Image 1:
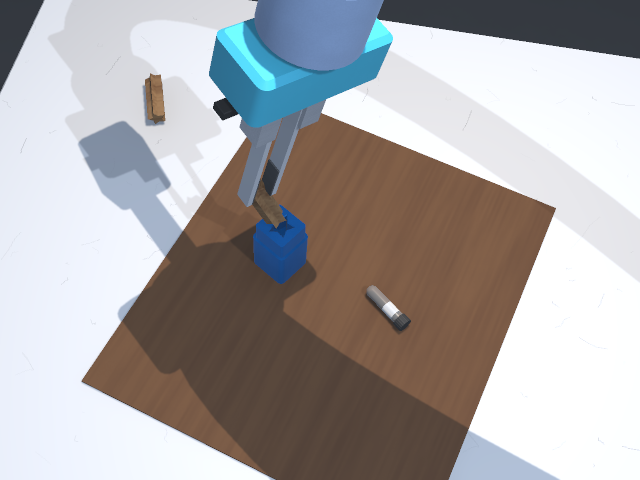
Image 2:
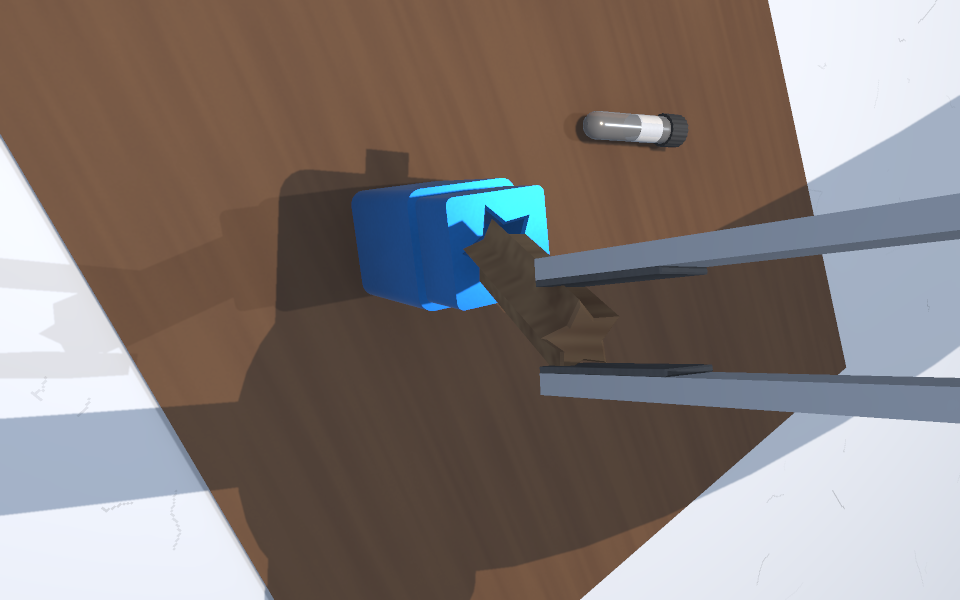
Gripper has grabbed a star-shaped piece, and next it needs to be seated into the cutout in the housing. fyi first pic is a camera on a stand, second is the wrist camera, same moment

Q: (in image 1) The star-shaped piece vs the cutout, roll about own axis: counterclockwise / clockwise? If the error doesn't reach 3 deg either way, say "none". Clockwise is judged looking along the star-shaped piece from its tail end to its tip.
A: Clockwise

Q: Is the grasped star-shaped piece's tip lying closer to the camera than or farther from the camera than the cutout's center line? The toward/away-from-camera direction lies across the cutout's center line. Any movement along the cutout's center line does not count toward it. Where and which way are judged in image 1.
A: Farther

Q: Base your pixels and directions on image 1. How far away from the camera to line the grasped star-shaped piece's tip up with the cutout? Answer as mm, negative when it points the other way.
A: -3

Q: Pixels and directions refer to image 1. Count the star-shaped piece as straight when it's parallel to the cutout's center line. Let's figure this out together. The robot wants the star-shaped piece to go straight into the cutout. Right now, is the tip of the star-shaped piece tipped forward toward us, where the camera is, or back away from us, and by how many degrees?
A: Back away from us, 2 degrees.

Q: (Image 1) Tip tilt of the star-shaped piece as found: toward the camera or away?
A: As found, the tip is tilted 2° away from the camera.

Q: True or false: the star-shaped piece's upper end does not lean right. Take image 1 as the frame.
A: true

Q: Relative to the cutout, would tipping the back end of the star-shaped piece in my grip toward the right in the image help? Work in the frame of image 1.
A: Yes
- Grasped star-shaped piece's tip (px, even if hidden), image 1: [276, 219]
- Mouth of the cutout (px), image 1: [280, 225]
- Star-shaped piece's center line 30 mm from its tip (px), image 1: [261, 197]
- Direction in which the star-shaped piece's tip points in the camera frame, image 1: [0.30, 0.47, 0.83]
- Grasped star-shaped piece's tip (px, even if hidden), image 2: [494, 250]
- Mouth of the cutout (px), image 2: [501, 246]
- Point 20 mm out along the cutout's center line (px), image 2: [556, 251]
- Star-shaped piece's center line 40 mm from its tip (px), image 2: [574, 332]
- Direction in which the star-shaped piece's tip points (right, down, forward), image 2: [-0.32, -0.41, 0.86]
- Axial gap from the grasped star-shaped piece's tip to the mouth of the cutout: 3 mm
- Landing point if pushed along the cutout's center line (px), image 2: [486, 249]
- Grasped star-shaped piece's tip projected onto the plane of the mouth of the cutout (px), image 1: [276, 222]
